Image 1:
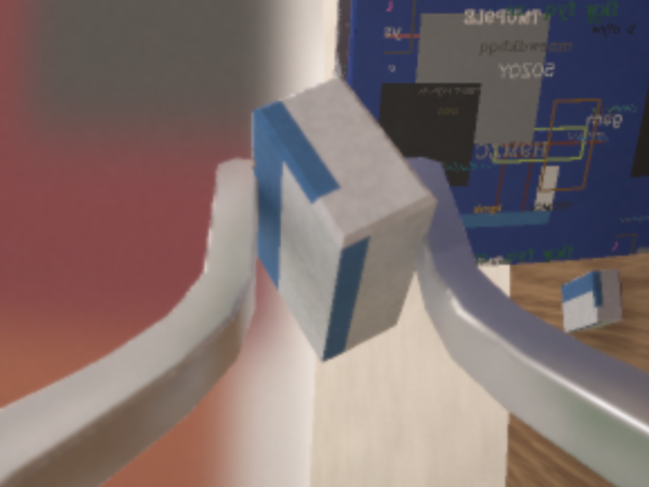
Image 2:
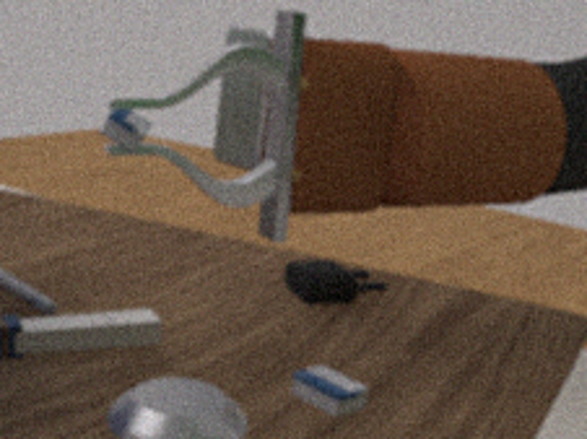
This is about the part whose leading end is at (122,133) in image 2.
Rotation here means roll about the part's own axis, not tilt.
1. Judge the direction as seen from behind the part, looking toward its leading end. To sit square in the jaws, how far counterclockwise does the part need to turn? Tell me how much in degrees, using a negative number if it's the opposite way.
-27.9
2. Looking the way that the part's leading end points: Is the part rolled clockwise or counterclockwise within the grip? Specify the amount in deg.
Counterclockwise, 27.9°
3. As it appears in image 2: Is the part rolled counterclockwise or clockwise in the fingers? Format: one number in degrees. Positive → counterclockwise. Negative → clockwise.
-27.9
